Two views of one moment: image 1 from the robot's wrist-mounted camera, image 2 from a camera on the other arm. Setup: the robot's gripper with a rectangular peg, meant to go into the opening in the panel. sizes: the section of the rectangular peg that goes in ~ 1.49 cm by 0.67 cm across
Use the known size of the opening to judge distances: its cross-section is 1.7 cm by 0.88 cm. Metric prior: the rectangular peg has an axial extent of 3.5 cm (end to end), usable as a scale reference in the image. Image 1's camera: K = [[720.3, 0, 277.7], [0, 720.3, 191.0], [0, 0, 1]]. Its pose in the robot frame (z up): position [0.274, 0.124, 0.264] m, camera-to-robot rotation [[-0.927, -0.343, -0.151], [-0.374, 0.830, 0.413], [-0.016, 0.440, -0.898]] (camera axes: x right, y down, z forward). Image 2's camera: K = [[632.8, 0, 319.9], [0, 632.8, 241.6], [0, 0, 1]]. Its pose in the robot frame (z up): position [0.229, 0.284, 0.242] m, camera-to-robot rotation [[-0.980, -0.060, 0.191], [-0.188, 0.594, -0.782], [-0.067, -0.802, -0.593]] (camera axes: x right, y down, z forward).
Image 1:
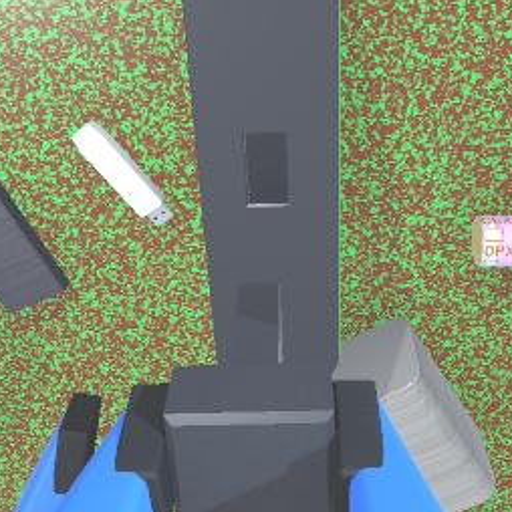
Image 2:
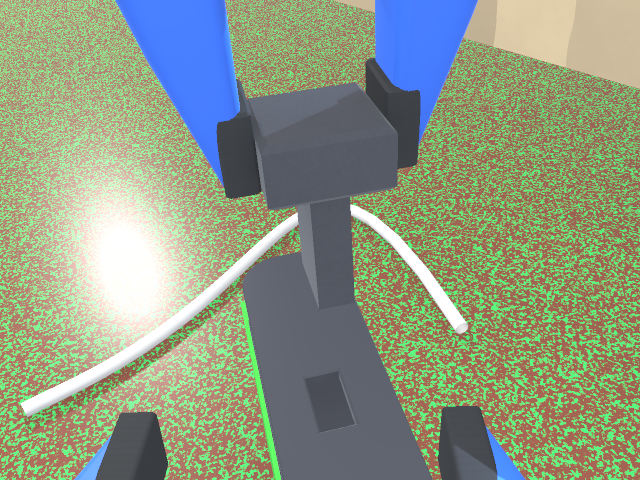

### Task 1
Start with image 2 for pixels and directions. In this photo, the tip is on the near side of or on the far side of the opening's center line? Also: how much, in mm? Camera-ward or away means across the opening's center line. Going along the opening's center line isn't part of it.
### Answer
near side, 8.0 mm
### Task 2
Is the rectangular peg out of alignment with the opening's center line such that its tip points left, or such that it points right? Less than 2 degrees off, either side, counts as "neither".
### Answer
neither
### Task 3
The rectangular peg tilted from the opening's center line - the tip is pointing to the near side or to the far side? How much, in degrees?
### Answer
near side, 1.5 degrees
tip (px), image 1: (261, 320)
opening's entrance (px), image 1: (266, 170)
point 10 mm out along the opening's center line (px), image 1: (264, 190)
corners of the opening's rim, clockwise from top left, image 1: (244, 134), (285, 133), (287, 204), (248, 205)
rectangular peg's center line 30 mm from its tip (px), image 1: (254, 452)
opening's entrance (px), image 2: (329, 399)
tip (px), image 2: (327, 281)
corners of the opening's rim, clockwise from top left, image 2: (304, 377), (338, 369), (356, 422), (320, 431)
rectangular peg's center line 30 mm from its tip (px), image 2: (316, 139)
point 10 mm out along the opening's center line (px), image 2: (327, 371)
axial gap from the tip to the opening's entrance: 43.9 mm
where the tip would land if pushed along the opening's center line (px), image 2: (338, 425)
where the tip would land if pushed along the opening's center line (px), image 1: (268, 203)
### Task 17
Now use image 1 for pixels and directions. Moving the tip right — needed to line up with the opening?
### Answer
no
